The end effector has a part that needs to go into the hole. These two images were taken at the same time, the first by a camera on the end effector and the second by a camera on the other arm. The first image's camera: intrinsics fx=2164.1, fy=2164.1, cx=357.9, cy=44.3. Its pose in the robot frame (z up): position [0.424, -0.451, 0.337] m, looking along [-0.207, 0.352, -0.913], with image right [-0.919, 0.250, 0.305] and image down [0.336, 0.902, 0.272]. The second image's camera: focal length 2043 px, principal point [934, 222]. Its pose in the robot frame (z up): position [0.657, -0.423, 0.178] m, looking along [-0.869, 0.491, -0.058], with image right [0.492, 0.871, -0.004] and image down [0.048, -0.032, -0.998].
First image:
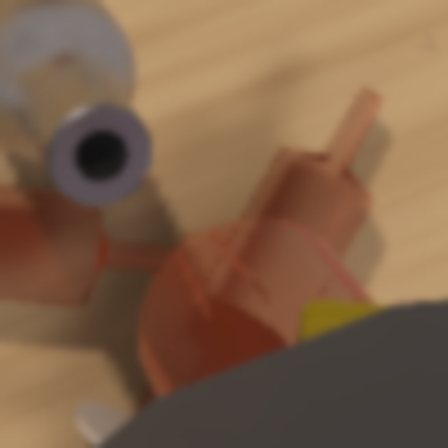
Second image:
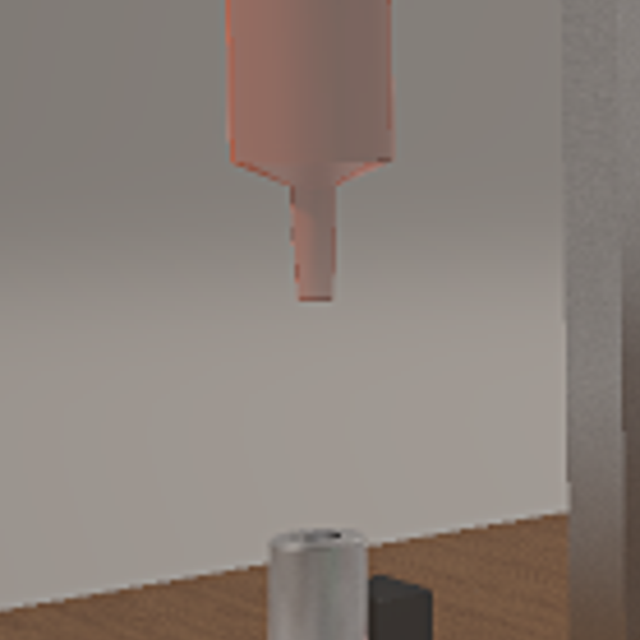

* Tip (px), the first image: [200, 252]
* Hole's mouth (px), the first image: [101, 156]
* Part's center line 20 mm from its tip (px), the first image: [257, 337]
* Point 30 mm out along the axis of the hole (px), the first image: [165, 260]
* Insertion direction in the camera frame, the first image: [-0.31, -0.27, 0.91]
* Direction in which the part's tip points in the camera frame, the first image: [-0.31, -0.27, 0.91]
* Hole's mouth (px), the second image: [316, 536]
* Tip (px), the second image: [315, 300]
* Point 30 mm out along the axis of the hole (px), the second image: [311, 288]
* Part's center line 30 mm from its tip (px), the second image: [310, 52]
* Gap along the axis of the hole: 28.3 mm
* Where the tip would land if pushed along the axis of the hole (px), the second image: [320, 530]
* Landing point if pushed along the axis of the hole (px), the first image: [136, 155]

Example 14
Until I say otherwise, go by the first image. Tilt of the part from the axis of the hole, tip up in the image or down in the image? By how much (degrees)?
0°

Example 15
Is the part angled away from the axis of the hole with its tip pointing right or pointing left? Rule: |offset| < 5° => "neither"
neither

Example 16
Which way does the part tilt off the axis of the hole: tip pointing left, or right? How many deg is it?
0°

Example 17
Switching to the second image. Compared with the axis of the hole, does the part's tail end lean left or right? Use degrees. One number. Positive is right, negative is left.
0
